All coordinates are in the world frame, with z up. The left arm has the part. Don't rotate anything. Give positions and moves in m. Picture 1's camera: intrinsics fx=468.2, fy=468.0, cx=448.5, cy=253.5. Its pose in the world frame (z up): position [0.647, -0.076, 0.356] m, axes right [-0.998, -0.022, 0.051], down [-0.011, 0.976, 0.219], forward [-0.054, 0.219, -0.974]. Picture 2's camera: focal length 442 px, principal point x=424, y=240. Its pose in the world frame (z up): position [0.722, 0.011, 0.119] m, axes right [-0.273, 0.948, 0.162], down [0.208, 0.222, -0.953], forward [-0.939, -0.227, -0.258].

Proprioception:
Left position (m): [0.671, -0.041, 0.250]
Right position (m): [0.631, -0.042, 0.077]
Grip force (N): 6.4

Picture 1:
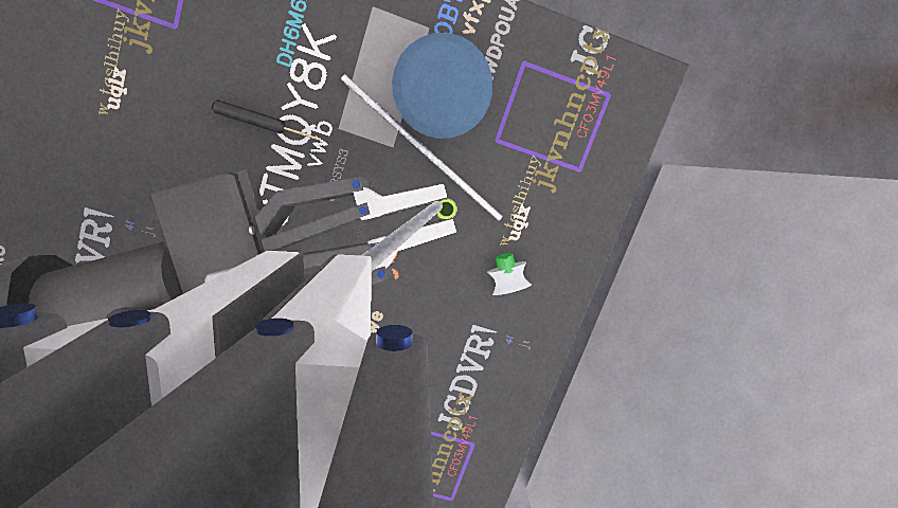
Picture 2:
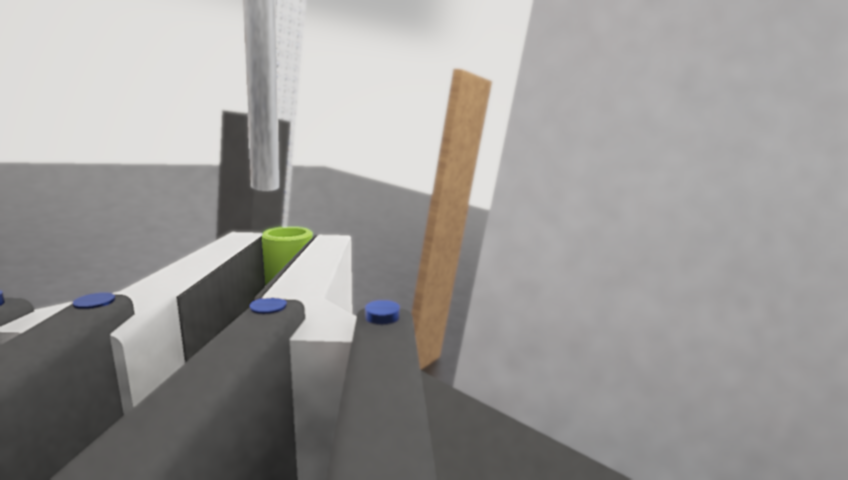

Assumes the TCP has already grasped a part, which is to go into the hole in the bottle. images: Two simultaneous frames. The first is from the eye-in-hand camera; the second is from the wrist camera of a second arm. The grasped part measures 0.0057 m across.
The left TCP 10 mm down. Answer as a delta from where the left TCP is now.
[0.000, 0.000, -0.010]
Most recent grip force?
6.4 N
